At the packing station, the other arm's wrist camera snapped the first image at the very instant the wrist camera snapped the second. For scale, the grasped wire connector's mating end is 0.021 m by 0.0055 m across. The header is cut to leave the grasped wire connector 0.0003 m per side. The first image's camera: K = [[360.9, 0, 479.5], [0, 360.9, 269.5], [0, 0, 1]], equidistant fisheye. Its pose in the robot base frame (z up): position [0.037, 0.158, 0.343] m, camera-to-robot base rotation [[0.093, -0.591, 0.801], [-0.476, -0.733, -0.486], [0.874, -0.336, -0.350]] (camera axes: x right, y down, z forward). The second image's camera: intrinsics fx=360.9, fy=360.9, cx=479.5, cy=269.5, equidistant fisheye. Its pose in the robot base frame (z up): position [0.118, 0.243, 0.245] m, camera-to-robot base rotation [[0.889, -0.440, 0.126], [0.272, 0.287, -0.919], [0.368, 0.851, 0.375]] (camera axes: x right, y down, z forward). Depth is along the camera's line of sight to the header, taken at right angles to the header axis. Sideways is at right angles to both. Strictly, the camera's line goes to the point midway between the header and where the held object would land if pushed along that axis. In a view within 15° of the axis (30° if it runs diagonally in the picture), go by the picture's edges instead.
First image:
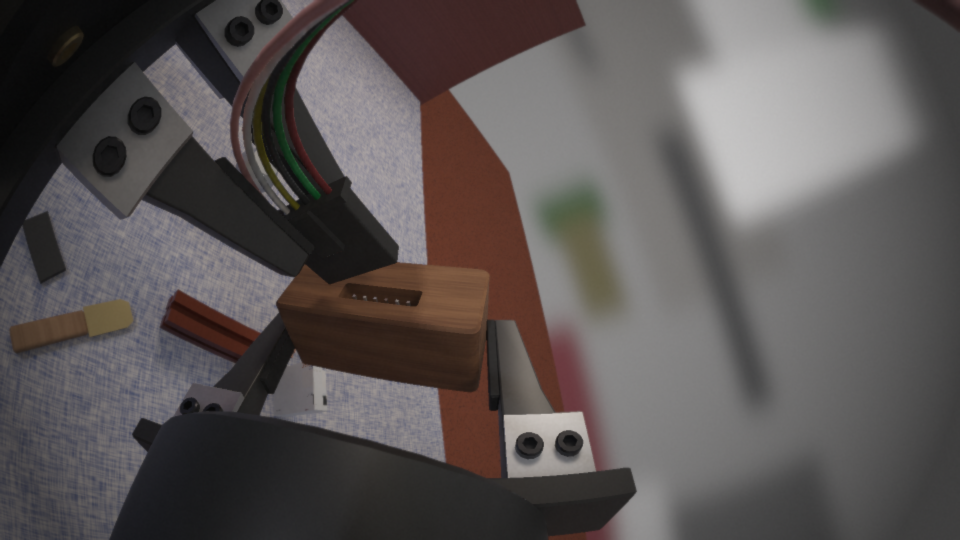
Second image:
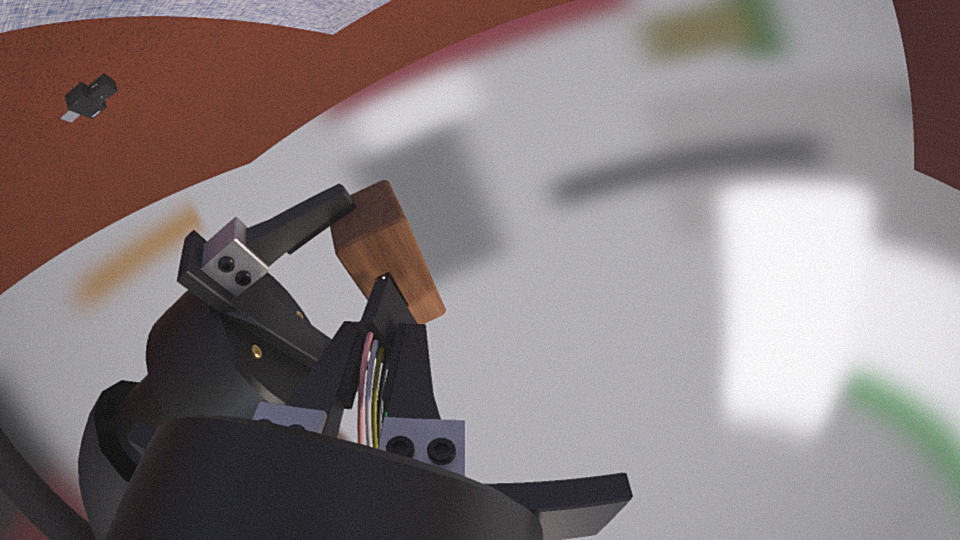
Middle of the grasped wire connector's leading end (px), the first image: [362, 266]
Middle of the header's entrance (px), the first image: [379, 294]
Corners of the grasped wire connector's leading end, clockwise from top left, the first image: [332, 268], [399, 245], [398, 263], [329, 285]
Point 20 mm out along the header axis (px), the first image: [367, 225]
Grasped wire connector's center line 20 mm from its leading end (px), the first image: [310, 213]
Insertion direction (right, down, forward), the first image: [-0.02, 0.80, 0.60]
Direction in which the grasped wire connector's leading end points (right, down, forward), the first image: [0.35, 0.54, 0.76]
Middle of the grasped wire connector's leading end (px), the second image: [397, 303]
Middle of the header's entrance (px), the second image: [392, 293]
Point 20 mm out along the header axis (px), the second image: [409, 338]
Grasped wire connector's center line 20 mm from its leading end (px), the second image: [386, 345]
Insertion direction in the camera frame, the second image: [-0.42, -0.67, 0.61]
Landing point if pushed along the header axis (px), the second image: [390, 286]
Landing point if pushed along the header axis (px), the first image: [368, 291]
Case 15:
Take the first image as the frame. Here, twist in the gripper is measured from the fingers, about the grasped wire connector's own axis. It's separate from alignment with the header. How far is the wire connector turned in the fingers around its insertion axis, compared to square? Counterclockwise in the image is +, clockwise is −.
23°
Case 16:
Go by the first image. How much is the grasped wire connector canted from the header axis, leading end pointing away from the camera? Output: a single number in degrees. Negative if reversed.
9
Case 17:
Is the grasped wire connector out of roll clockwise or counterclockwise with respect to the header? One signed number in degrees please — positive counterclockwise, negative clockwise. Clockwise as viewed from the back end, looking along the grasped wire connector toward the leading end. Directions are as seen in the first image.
8
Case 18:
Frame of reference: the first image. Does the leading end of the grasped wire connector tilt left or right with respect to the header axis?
Right
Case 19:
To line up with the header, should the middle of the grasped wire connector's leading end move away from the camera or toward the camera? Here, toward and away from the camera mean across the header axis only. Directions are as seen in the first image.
Toward
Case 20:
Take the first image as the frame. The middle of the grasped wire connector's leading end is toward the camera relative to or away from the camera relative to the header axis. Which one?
Away
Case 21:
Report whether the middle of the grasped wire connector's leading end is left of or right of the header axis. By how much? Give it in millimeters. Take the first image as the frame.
Left, 2.7 mm
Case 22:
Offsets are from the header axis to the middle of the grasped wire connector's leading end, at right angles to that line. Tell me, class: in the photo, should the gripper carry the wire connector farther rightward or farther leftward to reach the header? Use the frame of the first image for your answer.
It should carry it farther rightward.
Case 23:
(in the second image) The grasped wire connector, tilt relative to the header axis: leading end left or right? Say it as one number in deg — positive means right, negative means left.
22
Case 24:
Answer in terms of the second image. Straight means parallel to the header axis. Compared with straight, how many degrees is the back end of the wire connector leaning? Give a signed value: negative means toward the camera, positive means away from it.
-18°
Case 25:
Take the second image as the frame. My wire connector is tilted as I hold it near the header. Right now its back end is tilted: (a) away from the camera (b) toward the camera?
b
